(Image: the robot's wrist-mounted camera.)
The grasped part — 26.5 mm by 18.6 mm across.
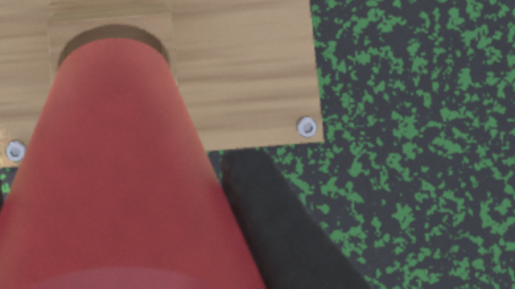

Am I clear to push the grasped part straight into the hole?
Yes. It's lined up and straight, so push it straight in.
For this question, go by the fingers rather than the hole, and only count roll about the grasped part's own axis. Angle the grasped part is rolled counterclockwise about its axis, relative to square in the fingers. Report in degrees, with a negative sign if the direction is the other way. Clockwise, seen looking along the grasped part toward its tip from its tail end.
0
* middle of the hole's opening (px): [113, 65]
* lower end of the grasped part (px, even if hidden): [113, 77]
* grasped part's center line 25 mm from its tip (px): [113, 112]
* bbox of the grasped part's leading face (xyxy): [62, 42, 164, 112]
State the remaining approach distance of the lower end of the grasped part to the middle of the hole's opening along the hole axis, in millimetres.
Can't tell exactly from nearly end-on: probably 5 to 20 mm. A look from the side would help.
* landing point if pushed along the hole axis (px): [113, 65]
